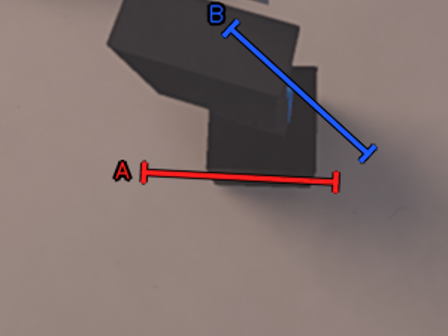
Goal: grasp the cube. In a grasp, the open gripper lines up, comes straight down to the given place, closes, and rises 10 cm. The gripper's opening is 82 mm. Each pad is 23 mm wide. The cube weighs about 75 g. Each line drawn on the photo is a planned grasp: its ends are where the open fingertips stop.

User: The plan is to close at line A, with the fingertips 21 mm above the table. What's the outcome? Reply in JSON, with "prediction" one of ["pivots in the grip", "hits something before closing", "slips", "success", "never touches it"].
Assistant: {"prediction": "success"}
